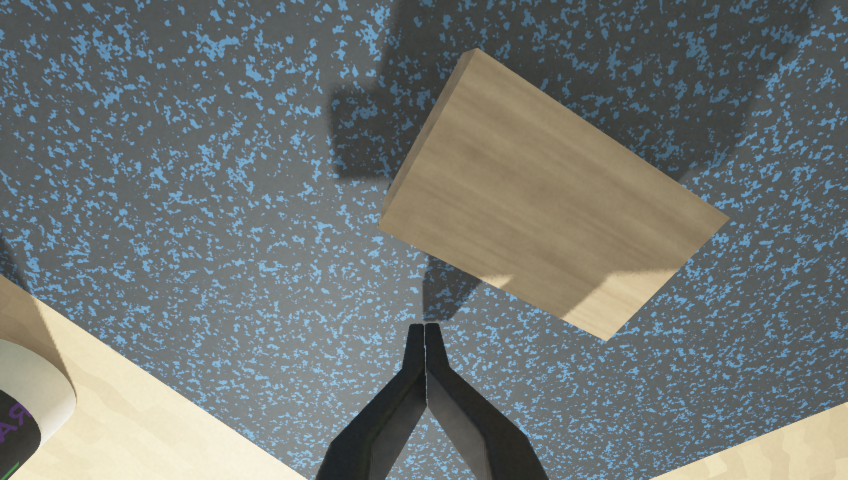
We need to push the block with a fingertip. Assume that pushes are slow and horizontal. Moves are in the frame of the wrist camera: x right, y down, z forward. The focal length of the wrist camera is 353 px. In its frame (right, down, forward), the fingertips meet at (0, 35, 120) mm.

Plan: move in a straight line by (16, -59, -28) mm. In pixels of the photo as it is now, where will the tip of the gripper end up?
(485, 151)

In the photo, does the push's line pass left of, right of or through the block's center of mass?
Left of it

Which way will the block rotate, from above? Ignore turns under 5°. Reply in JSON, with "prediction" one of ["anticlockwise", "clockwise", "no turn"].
{"prediction": "clockwise"}

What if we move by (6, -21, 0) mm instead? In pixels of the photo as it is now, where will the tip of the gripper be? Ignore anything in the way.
(441, 283)
